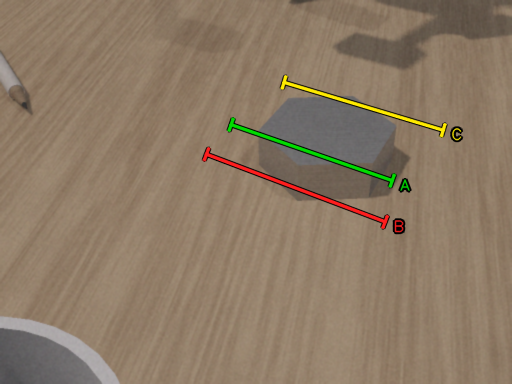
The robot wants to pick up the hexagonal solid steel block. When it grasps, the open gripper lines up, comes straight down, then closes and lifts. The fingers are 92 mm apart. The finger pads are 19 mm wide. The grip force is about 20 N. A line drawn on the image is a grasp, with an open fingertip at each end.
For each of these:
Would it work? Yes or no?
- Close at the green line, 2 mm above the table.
Yes
